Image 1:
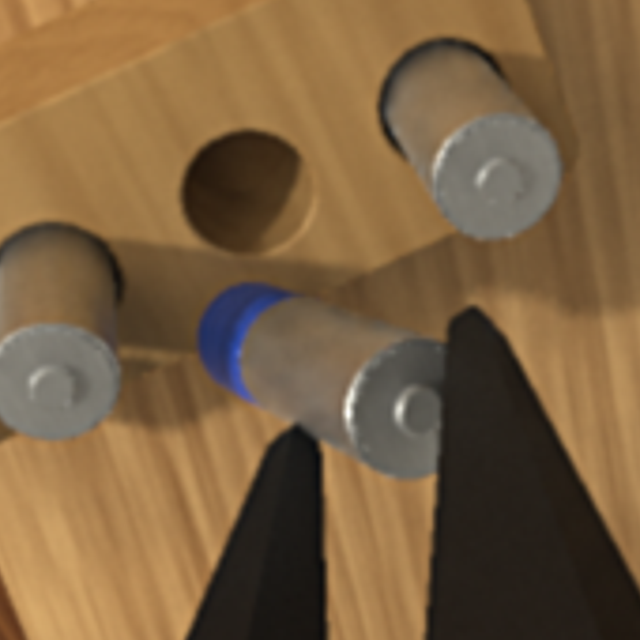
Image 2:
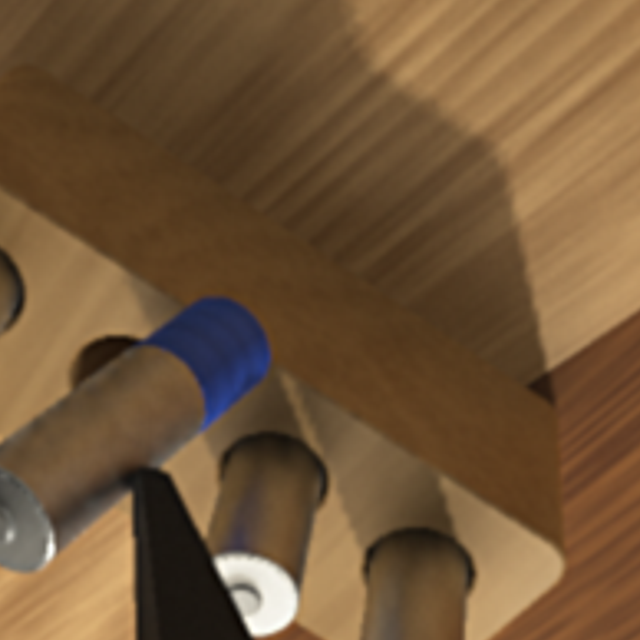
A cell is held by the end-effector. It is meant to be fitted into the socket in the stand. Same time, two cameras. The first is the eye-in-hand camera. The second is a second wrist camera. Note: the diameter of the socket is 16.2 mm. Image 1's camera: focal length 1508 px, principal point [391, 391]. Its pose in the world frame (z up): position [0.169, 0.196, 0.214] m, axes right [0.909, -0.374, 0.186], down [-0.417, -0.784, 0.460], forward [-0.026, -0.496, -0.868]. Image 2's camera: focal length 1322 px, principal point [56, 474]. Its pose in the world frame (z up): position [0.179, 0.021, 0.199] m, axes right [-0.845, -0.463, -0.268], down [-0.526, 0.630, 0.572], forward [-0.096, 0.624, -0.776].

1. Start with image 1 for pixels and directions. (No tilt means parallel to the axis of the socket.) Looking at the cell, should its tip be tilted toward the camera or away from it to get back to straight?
toward
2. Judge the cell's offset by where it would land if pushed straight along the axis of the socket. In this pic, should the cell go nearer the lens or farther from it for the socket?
Nearer
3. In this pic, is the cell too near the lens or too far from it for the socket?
Too far
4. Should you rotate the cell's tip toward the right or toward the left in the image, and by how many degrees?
Toward the right, 16.6°
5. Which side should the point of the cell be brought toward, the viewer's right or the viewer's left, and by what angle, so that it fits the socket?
The viewer's right, 16.6°
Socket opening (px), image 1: [249, 195]
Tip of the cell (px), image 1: [250, 337]
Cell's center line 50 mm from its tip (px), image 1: [416, 409]
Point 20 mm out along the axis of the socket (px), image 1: [267, 257]
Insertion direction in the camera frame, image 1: [-0.19, -0.46, 0.87]
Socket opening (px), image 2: [123, 384]
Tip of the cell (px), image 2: [225, 343]
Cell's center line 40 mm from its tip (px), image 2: [52, 479]
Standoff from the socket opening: 2.4 mm
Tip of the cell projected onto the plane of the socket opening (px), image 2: [228, 334]
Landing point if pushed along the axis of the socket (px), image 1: [248, 329]
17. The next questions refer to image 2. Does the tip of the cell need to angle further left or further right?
Further left
